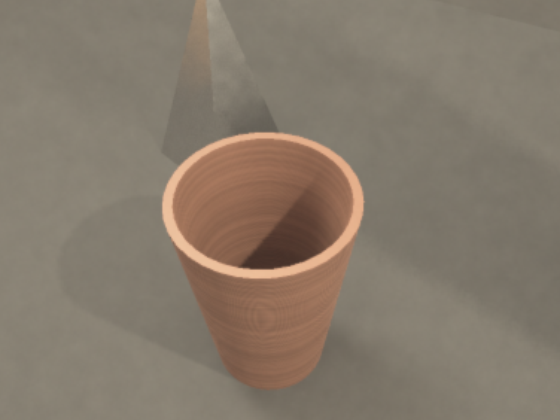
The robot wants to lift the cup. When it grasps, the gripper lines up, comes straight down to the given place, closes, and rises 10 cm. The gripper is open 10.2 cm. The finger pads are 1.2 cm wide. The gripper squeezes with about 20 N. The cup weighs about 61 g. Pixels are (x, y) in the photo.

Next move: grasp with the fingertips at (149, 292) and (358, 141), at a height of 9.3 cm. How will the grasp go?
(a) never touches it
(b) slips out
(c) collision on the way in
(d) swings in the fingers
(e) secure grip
e
